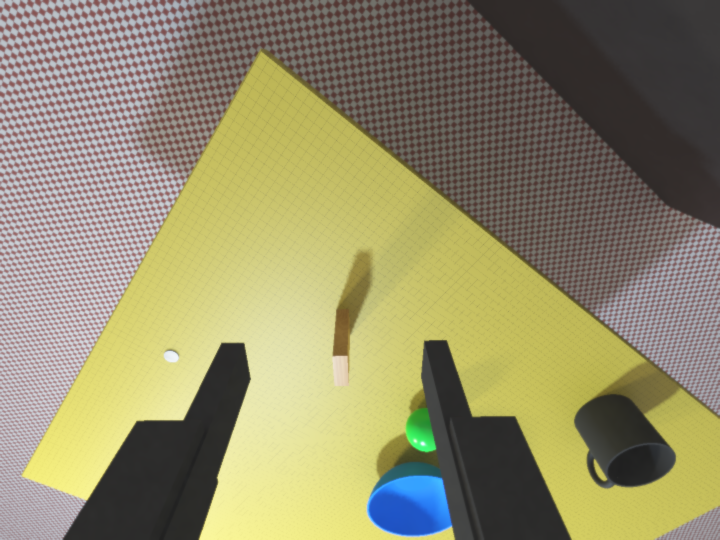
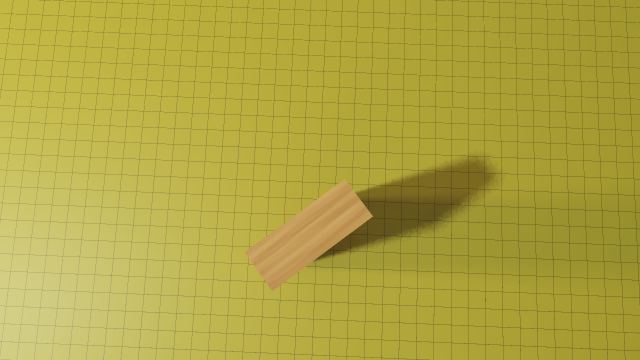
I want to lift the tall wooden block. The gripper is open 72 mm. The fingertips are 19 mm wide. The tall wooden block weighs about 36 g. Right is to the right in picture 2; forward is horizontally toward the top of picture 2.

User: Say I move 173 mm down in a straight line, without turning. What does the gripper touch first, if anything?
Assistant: Nothing
